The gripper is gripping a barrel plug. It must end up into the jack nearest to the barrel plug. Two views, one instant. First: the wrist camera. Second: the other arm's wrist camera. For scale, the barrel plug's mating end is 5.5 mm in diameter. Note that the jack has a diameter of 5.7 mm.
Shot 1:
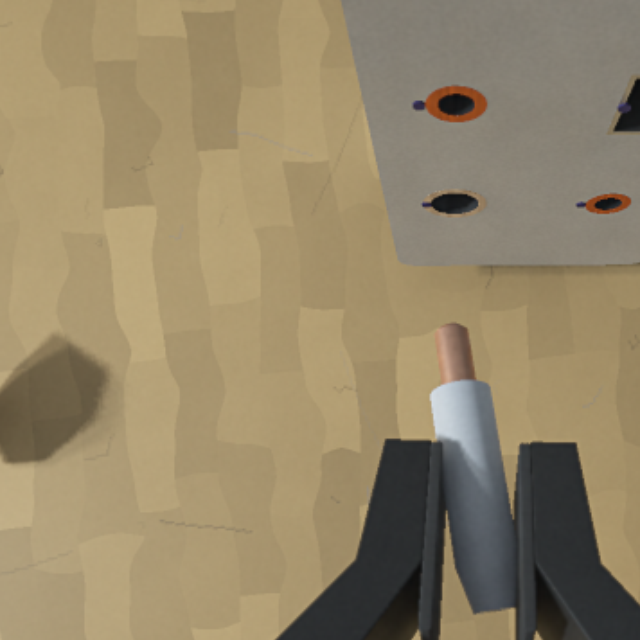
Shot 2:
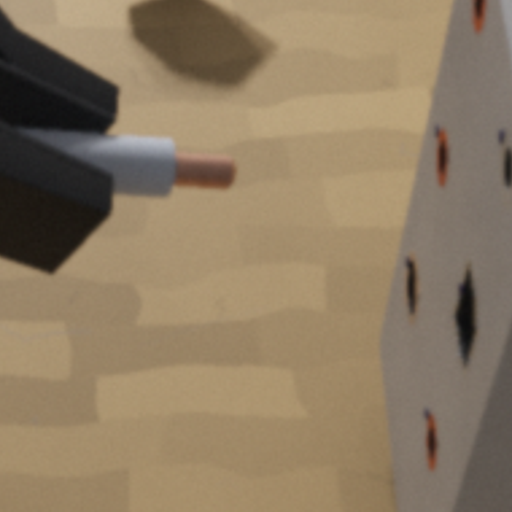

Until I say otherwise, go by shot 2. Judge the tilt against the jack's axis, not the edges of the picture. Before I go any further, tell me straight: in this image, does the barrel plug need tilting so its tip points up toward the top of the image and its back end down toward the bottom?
Yes
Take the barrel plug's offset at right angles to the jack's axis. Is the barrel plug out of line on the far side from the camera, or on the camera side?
On the far side from the camera, 5.7 mm.
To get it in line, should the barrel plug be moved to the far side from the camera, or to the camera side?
To the camera side, 5.7 mm.
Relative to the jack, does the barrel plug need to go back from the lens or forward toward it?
Forward toward the lens, 5.7 mm.
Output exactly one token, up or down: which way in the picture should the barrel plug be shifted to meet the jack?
up
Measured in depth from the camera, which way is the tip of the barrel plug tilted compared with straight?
Away from the camera
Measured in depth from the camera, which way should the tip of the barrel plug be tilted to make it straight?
Toward the camera
